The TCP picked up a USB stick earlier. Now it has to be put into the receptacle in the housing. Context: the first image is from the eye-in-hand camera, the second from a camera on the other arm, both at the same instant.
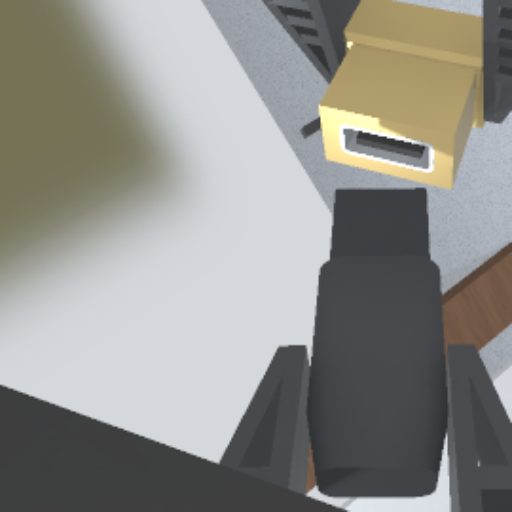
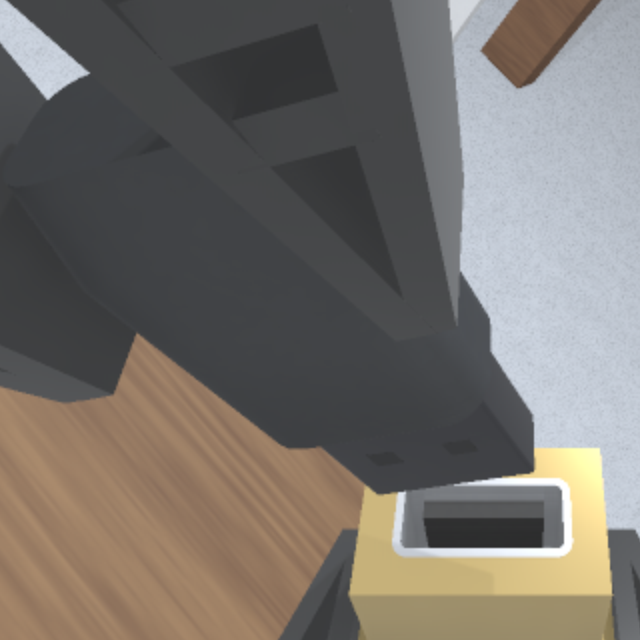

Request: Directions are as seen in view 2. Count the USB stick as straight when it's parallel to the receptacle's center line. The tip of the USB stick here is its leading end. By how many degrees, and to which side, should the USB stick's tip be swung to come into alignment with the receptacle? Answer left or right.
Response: 18.3 degrees, left
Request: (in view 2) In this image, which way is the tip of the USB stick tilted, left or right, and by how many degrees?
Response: Right, 18.3 degrees
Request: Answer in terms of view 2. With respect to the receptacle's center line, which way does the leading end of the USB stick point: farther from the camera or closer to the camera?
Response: farther
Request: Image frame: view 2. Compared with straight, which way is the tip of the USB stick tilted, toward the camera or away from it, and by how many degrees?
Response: Away from the camera, 2.2°
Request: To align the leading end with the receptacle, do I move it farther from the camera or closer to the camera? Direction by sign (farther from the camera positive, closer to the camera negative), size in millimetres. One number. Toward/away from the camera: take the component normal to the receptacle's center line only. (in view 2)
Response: -1.3
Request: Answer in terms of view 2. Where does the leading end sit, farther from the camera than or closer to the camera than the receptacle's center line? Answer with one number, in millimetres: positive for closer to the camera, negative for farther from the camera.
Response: -1.3
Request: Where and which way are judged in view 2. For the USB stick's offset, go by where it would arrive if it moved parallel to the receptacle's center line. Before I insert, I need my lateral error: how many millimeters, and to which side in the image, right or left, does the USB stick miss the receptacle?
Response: 1.6 mm, left
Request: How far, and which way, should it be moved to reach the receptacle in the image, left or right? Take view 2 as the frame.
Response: 1.6 mm right
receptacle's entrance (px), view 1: [386, 148]
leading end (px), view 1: [381, 198]
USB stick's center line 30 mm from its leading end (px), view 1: [377, 429]
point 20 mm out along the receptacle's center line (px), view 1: [334, 270]
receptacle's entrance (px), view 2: [483, 516]
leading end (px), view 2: [455, 455]
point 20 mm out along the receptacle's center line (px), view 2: [473, 369]
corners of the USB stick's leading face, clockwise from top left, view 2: [383, 437], [534, 413], [536, 474], [376, 496]
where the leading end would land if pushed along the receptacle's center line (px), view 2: [460, 502]
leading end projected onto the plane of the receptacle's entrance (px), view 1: [398, 156]
